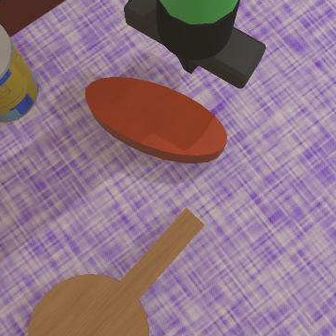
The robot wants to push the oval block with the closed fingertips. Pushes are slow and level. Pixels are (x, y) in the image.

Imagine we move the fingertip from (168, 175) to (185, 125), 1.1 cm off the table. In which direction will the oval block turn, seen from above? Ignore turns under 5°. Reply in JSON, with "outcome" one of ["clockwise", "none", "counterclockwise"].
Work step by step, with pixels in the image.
In the image, it goes mostly up.
The center of mass is at (155, 121).
The push's line passes right of the center of mass.
Pushing up, right of the center of mass, turns it counterclockwise.
Answer: {"outcome": "counterclockwise"}
